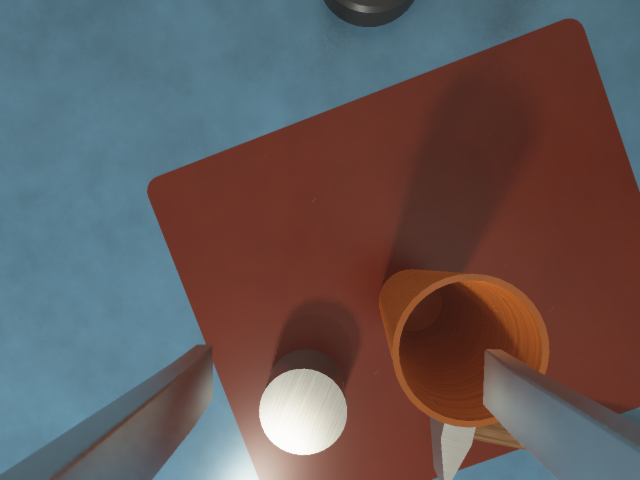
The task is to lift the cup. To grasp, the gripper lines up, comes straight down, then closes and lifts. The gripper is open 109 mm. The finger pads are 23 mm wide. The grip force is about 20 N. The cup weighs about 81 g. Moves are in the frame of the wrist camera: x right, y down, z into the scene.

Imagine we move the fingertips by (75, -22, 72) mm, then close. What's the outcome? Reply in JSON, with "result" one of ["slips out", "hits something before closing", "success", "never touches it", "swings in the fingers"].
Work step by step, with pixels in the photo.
Open fingertips: (369, 290) and (542, 292)
Their height above the table: 75 mm
Way in: clear.
The fingers overlap it by 35 mm from their tips.
Width at the pads: 71 mm
Once gripped, the pads press on it about 20° from head-on.
Weight: about 81 g
Center of mass: (432, 319), 27 mm horizontally from the middle of where it's gripped
The pads can hold that.
Answer: {"result": "success"}

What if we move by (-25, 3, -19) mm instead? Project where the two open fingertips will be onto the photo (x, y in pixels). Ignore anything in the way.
(122, 406) and (440, 412)

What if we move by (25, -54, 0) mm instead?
(274, 238) and (546, 241)

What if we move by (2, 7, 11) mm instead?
(227, 377) and (475, 382)
